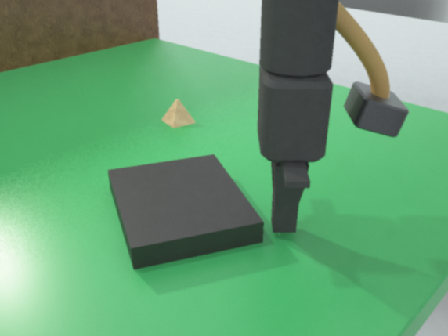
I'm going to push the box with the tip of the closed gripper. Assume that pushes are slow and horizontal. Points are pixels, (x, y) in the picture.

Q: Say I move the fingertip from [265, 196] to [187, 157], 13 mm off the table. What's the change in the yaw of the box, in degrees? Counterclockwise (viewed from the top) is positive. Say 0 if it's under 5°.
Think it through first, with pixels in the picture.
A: In the picture, it goes mostly left.
The center of mass is at [179, 203].
The push's line passes above the center of mass.
Pushing left, above the center of mass, turns it counterclockwise.
Answer: 18
